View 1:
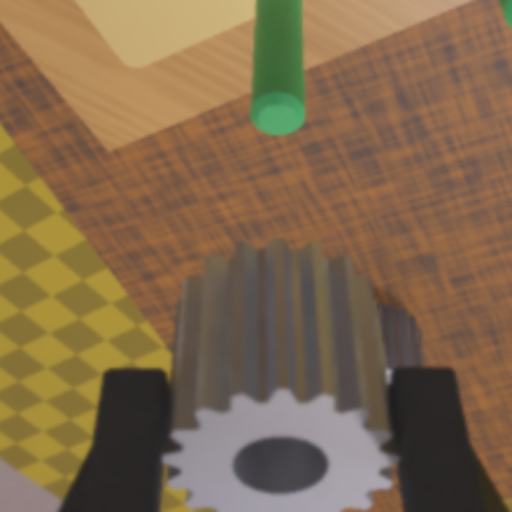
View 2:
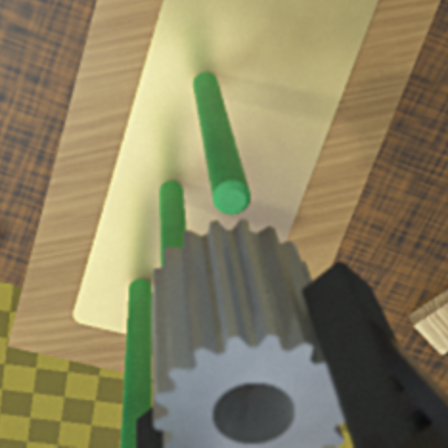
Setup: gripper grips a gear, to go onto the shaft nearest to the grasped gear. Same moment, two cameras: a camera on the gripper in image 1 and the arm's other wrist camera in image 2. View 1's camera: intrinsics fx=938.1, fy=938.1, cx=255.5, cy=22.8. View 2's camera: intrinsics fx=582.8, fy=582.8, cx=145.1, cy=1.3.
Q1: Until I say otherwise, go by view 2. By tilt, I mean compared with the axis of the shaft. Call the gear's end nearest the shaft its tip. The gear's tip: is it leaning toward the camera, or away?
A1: toward

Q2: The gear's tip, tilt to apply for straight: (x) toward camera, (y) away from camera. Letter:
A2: y

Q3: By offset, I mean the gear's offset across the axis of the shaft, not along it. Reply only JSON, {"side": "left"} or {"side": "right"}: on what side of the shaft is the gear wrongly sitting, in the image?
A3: {"side": "left"}

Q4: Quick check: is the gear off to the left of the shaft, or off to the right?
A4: It's off to the left.

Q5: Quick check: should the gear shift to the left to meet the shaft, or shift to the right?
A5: It should shift to the right.

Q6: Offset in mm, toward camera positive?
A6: 5.5 mm
